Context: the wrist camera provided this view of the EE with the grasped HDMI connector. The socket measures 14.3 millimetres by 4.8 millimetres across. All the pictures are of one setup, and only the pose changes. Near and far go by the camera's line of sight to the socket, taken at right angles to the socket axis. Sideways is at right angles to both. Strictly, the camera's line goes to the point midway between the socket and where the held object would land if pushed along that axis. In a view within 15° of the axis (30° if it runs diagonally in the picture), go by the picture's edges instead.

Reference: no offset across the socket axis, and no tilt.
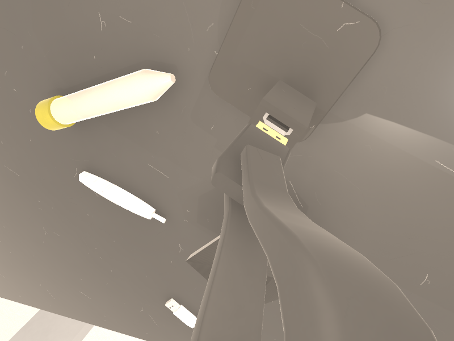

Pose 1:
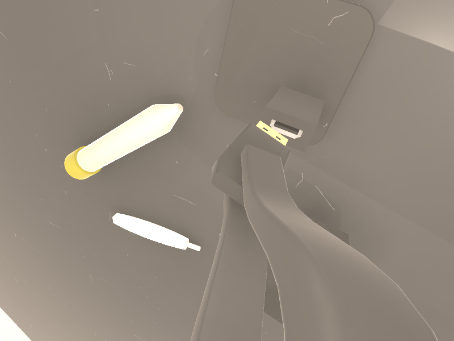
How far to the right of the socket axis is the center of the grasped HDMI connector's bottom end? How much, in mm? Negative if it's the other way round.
-4.3

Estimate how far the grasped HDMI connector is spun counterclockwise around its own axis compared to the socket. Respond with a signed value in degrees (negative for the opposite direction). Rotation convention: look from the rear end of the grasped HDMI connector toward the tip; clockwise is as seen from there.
-15

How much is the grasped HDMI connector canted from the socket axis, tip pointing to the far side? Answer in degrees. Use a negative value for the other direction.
0

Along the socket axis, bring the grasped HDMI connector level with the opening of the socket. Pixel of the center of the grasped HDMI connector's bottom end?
(276, 126)

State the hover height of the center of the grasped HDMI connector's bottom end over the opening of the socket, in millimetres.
8.8 mm

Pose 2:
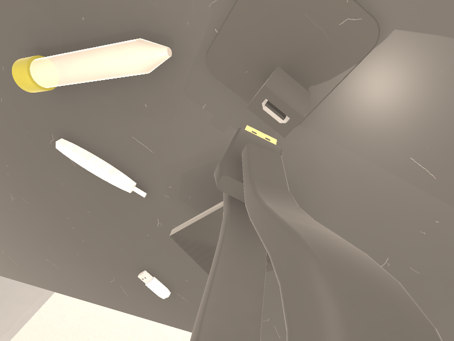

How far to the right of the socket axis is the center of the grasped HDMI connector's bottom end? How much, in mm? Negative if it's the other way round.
-0.9

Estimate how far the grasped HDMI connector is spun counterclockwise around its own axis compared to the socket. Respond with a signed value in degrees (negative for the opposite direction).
12

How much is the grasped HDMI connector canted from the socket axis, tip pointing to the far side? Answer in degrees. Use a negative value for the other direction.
6

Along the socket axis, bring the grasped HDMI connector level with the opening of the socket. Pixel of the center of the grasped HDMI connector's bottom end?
(267, 121)

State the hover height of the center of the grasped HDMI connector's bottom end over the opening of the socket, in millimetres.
16.7 mm
